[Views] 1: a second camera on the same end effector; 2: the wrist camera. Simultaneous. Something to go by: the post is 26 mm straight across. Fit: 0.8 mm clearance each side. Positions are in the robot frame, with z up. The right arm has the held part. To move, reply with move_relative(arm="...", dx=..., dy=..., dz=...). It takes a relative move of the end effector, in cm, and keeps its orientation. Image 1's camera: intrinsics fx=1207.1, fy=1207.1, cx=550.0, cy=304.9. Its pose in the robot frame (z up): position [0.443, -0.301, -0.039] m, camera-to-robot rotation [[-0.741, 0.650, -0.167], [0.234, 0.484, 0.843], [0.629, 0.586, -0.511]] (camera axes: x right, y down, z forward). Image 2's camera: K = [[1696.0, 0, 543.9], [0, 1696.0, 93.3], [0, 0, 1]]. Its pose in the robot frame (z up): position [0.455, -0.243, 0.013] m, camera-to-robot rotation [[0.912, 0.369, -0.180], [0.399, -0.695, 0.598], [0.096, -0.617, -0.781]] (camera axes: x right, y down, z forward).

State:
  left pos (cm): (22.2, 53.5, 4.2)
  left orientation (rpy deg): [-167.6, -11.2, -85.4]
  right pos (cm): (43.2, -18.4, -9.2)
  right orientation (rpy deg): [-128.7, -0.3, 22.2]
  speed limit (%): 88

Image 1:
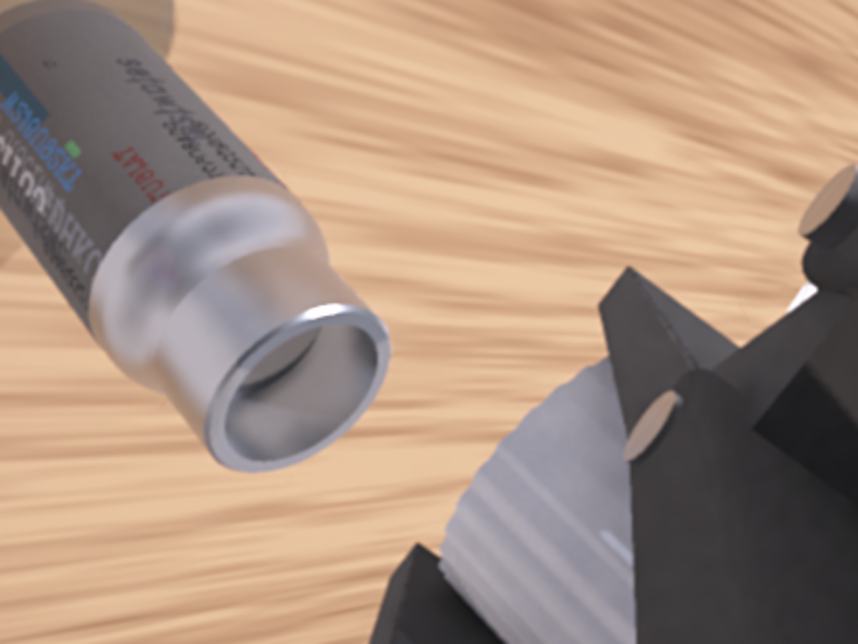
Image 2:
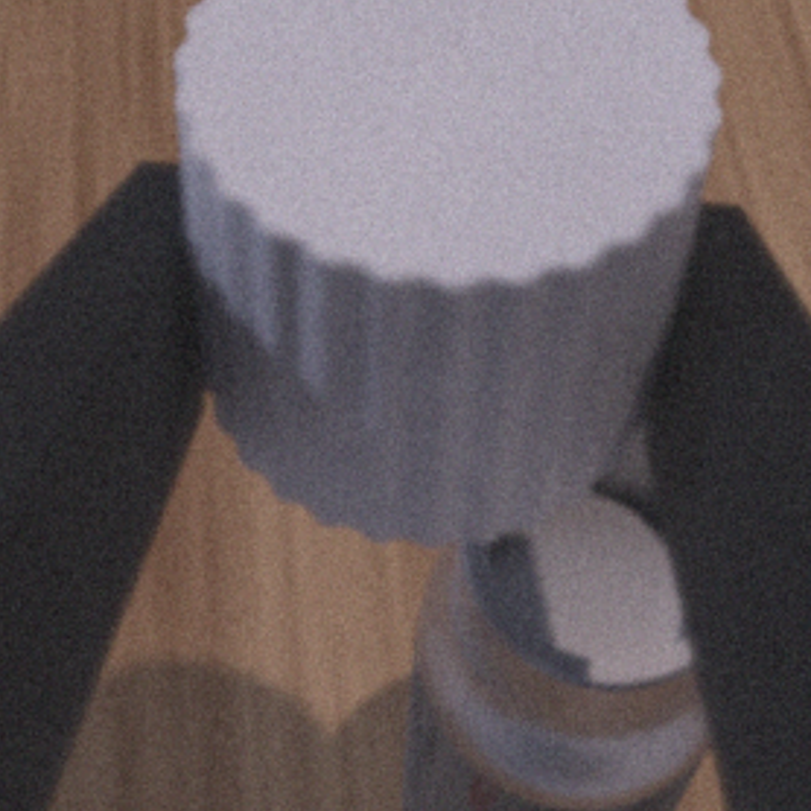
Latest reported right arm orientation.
[-128.7, -0.3, 22.2]
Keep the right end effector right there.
move_relative(arm="right", dx=0.0, dy=0.0, dz=0.0)
